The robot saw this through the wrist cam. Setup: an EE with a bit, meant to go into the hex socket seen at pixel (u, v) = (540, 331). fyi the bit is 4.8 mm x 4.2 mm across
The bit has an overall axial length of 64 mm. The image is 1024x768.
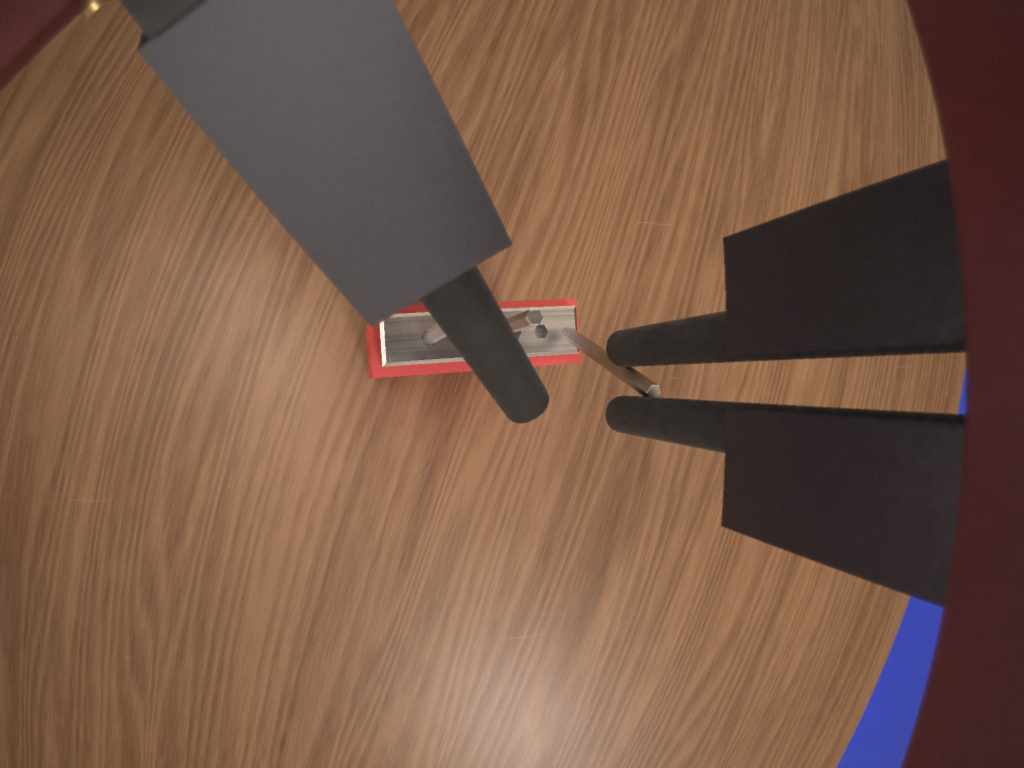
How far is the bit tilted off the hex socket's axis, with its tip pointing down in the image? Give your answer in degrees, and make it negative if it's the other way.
-18
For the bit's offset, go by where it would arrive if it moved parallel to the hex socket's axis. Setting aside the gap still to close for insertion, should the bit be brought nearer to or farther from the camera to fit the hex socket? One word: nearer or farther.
nearer
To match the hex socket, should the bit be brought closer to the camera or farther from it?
Closer
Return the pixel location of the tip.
(566, 332)
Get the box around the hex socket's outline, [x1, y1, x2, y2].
[534, 324, 547, 338]
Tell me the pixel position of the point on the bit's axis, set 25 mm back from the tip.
(594, 351)
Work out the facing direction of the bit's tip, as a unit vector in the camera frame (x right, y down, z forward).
[-0.28, -0.32, 0.90]
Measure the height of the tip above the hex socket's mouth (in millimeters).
7
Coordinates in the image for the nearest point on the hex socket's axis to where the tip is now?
(546, 329)
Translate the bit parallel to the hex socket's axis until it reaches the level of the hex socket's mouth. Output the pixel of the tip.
(560, 334)
